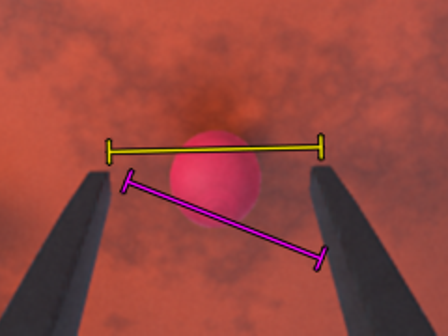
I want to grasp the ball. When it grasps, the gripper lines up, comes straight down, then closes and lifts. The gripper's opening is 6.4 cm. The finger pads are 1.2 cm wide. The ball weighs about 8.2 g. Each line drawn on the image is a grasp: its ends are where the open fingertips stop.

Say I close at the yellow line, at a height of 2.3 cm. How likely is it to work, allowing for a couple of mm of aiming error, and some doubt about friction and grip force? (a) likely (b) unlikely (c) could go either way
b
